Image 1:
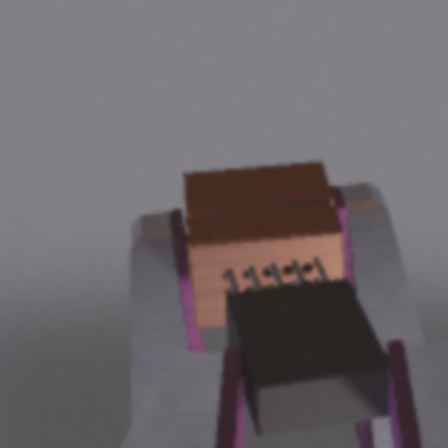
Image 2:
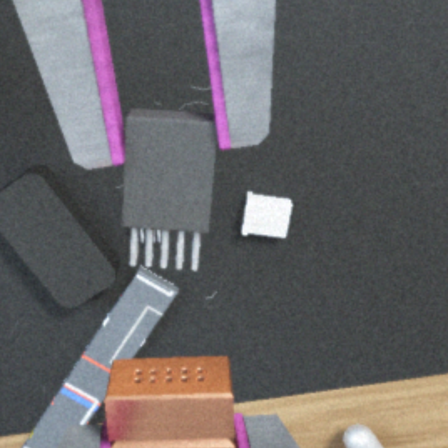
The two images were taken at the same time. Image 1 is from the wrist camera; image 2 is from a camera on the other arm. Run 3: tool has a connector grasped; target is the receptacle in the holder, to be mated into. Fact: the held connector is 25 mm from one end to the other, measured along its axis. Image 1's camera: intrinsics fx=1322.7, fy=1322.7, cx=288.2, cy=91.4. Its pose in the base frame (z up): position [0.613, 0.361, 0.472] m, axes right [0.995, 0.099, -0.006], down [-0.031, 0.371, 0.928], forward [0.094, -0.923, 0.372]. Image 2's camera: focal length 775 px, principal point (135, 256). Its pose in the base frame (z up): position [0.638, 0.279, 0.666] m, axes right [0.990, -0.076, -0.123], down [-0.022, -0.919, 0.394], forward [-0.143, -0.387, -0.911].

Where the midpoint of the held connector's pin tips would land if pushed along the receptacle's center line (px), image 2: (169, 346)
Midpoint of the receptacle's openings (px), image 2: (169, 375)
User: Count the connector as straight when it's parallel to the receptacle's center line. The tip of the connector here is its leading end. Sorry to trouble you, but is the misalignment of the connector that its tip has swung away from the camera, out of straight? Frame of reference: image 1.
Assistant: No
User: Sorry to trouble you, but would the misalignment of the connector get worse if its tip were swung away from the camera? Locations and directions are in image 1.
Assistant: No
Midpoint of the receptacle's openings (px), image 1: (268, 281)
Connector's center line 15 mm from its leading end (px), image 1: (302, 346)
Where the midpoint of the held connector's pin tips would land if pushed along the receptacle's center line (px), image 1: (262, 214)
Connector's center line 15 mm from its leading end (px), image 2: (169, 177)
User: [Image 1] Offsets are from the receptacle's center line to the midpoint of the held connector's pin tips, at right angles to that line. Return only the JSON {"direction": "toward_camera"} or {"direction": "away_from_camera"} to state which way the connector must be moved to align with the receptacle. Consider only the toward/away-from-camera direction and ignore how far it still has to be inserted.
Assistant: {"direction": "away_from_camera"}
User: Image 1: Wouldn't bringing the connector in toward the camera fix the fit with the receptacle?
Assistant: No
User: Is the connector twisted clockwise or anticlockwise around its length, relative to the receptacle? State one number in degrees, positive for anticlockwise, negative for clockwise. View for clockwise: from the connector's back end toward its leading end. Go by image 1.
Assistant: -1
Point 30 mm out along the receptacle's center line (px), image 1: (292, 417)
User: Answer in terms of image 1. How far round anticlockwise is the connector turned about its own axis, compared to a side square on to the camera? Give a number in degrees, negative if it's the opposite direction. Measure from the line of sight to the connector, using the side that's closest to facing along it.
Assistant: -18
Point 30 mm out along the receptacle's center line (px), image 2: (157, 200)
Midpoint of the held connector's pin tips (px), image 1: (273, 275)
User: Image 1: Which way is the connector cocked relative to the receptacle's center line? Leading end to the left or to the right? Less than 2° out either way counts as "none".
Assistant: Left
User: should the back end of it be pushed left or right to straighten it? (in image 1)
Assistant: left
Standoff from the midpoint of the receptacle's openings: 0.0158 m
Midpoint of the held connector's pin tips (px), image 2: (164, 263)
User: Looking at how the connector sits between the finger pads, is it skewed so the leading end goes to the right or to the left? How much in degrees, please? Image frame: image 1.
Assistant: 12° left
